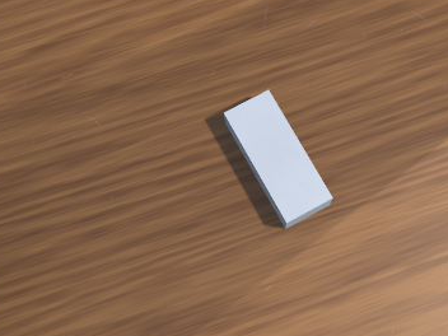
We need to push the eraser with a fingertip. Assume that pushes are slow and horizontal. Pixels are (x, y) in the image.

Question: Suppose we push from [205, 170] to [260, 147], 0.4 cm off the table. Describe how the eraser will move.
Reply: It slides, and turns clockwise by about 25° (seen from above).
